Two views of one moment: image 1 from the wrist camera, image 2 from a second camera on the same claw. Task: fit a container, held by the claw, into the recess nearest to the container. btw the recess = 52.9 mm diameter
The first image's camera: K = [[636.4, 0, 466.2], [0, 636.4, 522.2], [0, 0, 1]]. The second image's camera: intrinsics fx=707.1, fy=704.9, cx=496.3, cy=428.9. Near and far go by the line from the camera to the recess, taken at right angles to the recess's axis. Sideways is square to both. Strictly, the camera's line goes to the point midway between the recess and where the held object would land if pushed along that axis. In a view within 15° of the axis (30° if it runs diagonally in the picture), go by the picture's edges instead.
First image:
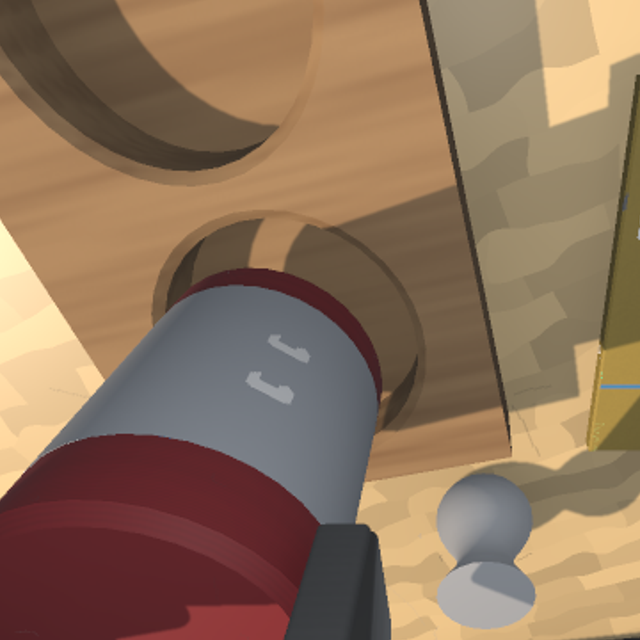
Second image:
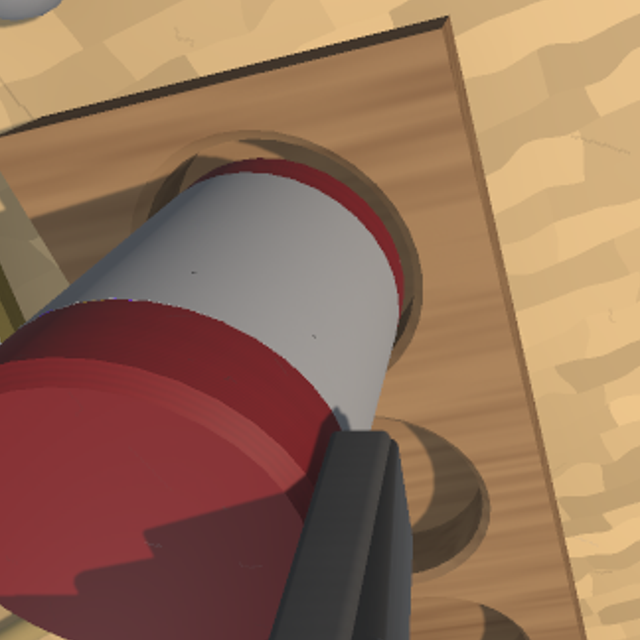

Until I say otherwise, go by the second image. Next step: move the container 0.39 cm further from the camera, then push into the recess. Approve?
Yes. It's already straight, so go ahead.
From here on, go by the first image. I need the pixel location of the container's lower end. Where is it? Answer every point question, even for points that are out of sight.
[276, 372]
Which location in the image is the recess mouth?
[292, 354]
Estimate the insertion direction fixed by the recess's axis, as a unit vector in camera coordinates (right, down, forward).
[0.01, -0.65, 0.76]
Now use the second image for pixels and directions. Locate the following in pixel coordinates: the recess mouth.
[279, 281]
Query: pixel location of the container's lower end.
[288, 275]
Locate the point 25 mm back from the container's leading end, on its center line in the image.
[251, 337]
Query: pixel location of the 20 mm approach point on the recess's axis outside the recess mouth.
[250, 328]
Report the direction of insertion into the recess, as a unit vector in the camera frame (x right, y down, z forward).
[0.01, -0.59, 0.81]
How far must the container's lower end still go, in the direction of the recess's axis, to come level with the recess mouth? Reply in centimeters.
0.30 cm
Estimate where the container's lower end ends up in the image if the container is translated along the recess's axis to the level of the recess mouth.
[292, 268]
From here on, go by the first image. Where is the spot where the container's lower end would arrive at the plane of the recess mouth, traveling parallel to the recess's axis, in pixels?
[280, 365]
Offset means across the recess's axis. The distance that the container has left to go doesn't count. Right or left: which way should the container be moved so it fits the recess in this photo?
right
